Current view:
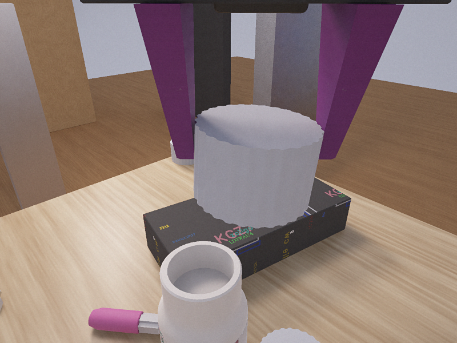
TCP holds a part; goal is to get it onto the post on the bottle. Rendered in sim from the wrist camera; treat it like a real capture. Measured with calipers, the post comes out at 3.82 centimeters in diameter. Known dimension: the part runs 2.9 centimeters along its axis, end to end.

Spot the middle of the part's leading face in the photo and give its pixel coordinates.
x=250, y=192

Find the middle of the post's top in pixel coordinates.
x=201, y=267

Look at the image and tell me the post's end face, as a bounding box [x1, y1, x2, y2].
[161, 241, 239, 299]

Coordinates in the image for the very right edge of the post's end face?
x=240, y=266

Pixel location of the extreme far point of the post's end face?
x=203, y=241

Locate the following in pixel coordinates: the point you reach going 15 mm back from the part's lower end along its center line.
x=254, y=158

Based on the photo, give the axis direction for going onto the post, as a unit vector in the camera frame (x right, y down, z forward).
[0.00, 0.88, 0.47]

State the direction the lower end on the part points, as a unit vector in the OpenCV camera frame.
[-0.07, 0.88, 0.47]

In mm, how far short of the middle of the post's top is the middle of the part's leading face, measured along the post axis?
43.6 mm

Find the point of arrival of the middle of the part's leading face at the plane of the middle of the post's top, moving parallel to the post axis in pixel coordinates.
x=247, y=273

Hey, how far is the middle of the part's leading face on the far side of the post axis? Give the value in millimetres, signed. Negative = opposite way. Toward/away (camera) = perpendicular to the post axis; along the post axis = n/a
-4.3

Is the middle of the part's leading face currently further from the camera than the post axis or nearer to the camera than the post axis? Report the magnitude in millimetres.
4.3 mm nearer

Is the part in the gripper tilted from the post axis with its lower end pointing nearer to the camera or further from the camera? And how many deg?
0.0°
